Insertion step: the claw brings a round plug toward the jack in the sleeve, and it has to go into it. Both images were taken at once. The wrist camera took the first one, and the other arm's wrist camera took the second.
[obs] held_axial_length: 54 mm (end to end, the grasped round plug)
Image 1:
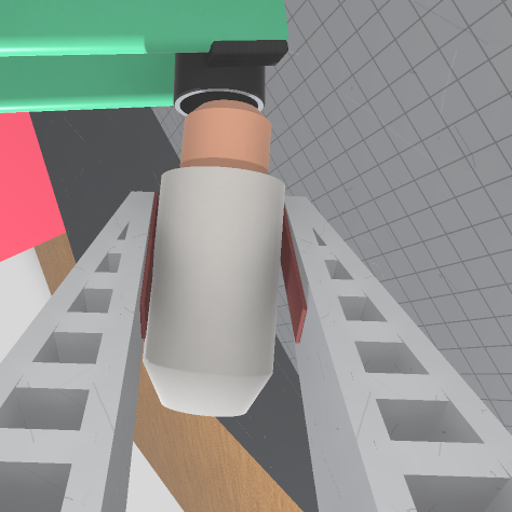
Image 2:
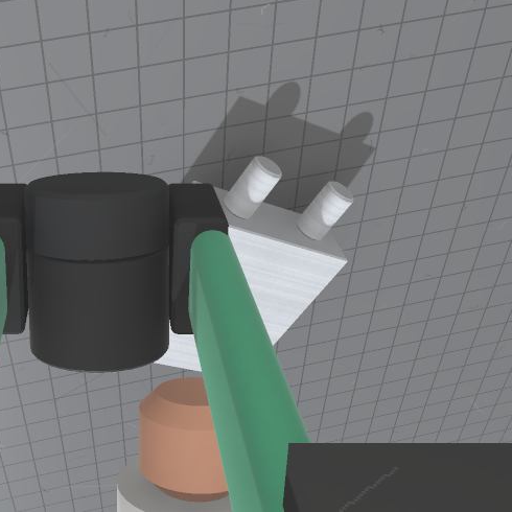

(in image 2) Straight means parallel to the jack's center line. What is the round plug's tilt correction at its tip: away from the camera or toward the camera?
The tip needs 3° toward the camera.
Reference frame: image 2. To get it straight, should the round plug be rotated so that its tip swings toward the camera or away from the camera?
Toward the camera
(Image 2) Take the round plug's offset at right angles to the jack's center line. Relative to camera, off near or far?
Near
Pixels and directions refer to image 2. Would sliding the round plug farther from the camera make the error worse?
No
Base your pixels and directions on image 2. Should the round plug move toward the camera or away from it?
away
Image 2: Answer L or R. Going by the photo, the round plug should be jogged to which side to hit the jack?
L
